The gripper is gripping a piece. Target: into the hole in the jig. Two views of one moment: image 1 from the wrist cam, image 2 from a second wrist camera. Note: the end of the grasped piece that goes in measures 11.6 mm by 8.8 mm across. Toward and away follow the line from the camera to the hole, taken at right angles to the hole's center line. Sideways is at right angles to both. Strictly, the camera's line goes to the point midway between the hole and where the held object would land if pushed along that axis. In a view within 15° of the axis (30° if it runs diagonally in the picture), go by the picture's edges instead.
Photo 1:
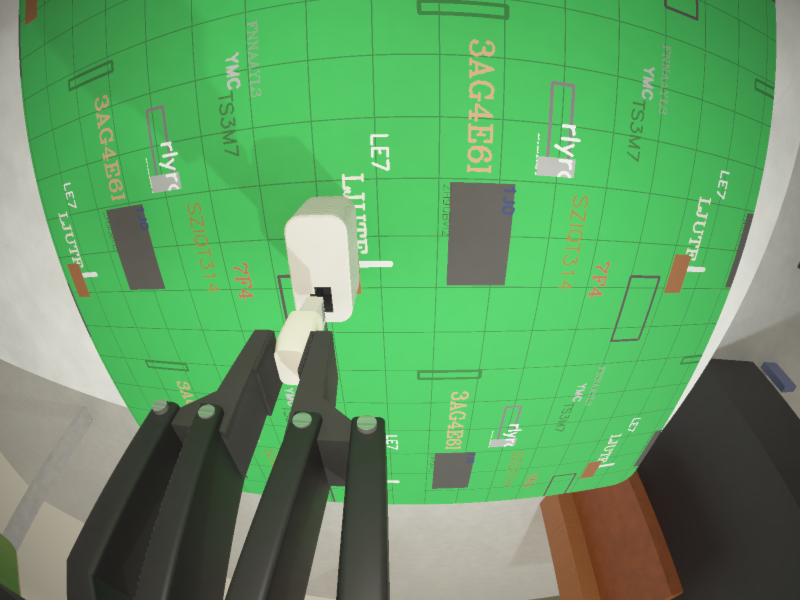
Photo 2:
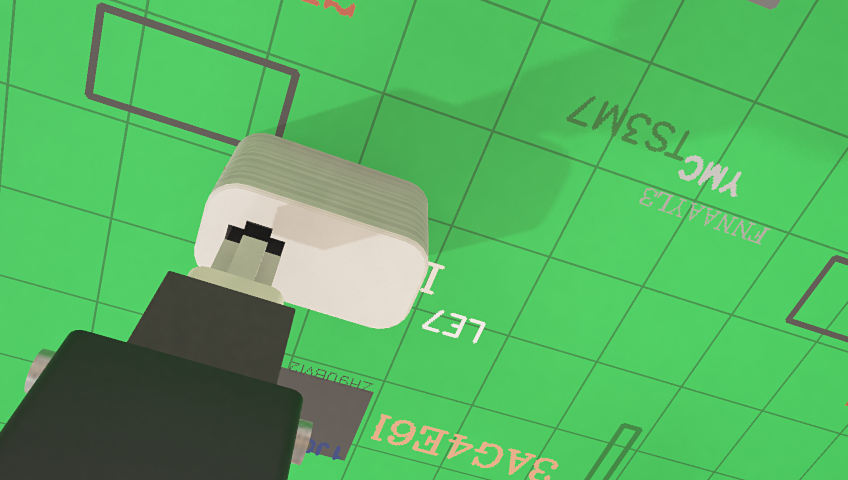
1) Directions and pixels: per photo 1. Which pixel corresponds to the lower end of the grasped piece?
(316, 308)
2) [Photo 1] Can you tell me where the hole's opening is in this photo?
(323, 299)
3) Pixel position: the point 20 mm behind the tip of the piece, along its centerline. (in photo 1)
(304, 338)
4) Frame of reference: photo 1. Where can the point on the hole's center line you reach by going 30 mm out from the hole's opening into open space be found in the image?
(308, 343)
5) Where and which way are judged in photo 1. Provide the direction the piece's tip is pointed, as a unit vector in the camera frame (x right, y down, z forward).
[0.04, -0.51, 0.86]
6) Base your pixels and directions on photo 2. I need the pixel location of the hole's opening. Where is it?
(252, 247)
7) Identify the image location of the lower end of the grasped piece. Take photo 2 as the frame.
(248, 260)
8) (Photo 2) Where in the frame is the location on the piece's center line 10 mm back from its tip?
(238, 287)
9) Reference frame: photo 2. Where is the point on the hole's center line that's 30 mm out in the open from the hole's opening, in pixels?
(218, 333)
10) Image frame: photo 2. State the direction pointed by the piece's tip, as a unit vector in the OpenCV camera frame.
[-0.01, -0.48, 0.88]
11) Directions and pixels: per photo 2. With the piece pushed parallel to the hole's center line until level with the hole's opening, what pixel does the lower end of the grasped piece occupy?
(256, 241)
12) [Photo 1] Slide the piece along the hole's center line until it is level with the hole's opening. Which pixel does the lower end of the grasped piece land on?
(320, 299)
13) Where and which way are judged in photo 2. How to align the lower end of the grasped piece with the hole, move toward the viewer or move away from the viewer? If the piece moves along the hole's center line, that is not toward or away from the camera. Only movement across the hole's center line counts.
Away
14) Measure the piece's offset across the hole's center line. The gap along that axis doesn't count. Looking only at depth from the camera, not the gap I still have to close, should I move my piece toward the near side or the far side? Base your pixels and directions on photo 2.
Toward the far side.
